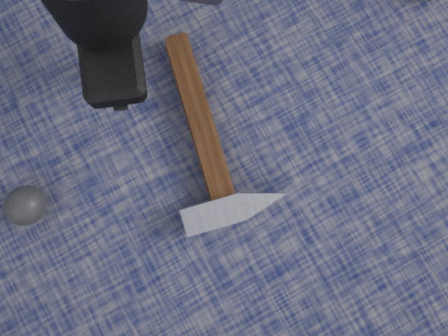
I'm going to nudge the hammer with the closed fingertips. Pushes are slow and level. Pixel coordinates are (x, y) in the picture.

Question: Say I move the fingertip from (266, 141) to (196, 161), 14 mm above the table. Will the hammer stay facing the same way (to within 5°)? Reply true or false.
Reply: false
